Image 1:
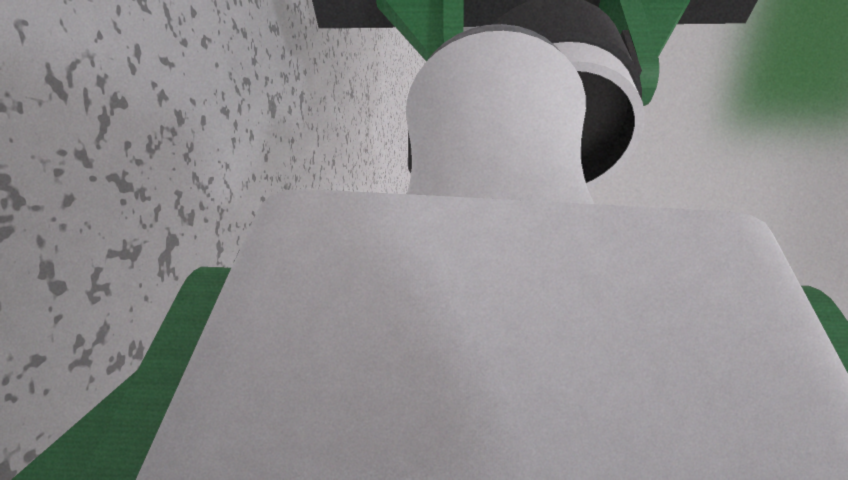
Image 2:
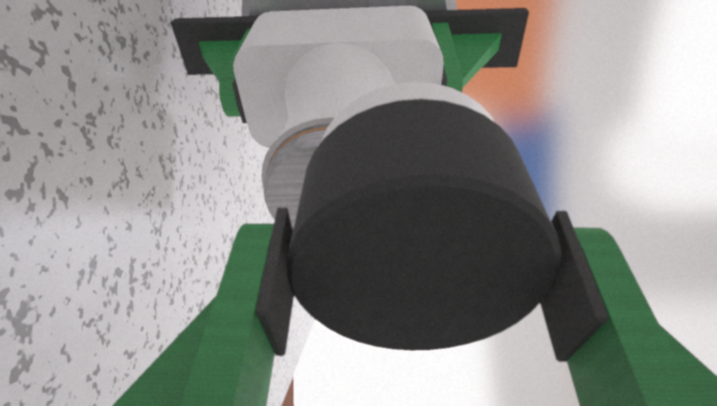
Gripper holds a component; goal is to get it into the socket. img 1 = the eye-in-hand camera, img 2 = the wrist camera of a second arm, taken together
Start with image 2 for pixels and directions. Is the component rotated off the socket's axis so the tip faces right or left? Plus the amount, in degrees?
Right, 2.2°
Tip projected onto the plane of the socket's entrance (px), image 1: [492, 92]
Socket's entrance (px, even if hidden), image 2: [408, 168]
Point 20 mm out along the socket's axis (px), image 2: [403, 114]
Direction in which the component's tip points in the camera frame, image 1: [0.08, -0.74, 0.66]
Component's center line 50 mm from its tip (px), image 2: [341, 92]
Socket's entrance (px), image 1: [558, 137]
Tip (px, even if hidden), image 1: [493, 98]
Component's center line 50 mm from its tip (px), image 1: [496, 319]
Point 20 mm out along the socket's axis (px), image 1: [573, 203]
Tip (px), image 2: [334, 202]
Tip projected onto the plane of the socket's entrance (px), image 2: [333, 210]
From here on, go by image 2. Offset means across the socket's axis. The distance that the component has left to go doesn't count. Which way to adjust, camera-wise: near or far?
Near.
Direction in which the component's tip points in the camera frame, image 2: [0.01, 0.67, -0.75]
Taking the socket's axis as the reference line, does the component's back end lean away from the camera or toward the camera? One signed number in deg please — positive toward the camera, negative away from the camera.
0.0
